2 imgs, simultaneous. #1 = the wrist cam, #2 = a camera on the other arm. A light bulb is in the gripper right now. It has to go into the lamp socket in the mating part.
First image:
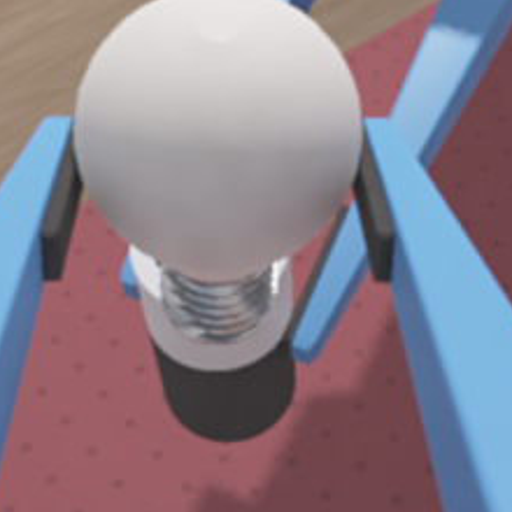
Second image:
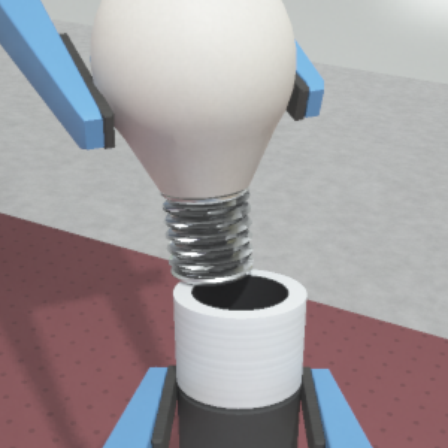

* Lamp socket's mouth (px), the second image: (240, 291)
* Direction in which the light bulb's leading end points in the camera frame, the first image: [0.00, 0.70, 0.72]
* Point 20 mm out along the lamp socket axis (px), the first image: (198, 159)
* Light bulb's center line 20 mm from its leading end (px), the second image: (203, 168)
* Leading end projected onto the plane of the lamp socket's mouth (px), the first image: (217, 299)
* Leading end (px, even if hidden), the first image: (217, 296)
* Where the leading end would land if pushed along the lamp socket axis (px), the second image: (212, 274)
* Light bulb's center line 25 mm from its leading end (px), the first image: (217, 193)
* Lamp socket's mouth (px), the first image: (209, 240)
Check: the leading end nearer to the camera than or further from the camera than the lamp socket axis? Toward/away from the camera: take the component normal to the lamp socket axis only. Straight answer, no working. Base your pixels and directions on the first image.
Nearer
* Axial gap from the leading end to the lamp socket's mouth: 0.8 mm
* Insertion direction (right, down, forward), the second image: [-0.01, 0.89, 0.46]
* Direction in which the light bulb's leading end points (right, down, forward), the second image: [0.06, 0.87, 0.49]
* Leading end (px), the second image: (212, 270)
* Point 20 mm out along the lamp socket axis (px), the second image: (241, 183)
